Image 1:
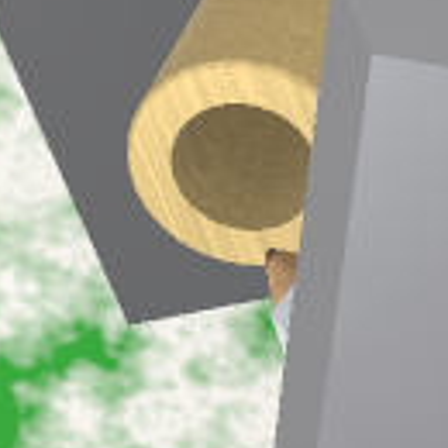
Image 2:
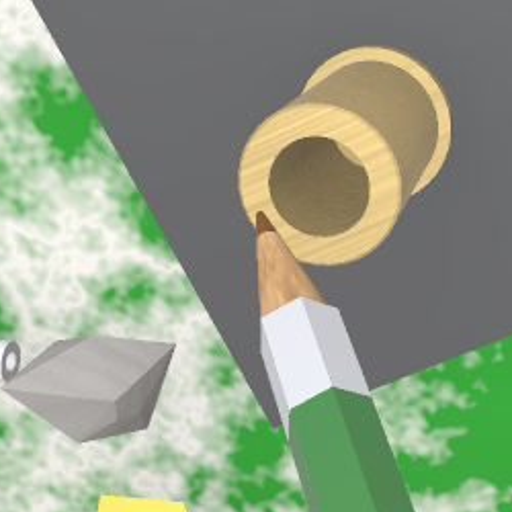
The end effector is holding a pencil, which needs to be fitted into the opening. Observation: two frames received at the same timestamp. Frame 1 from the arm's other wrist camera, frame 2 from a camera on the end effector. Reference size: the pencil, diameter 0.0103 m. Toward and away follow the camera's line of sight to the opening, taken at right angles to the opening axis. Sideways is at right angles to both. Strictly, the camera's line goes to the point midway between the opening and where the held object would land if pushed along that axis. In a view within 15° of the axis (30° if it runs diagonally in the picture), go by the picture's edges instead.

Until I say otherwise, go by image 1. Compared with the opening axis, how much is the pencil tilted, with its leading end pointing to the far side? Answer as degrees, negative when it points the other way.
30
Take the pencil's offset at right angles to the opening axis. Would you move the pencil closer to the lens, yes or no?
Yes
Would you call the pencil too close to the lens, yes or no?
No
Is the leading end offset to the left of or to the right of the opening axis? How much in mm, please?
5 mm right
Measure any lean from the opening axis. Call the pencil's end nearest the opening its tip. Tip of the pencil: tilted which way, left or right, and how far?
17° to the left
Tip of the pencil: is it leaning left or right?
Left.
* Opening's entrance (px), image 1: (244, 167)
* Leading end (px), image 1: (270, 254)
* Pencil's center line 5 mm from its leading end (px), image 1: (283, 267)
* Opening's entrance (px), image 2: (319, 187)
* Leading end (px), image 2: (259, 214)
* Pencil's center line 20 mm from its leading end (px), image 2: (295, 317)
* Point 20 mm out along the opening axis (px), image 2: (281, 229)
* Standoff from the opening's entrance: 1 mm
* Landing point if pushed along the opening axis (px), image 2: (262, 211)
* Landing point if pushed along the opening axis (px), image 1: (274, 245)
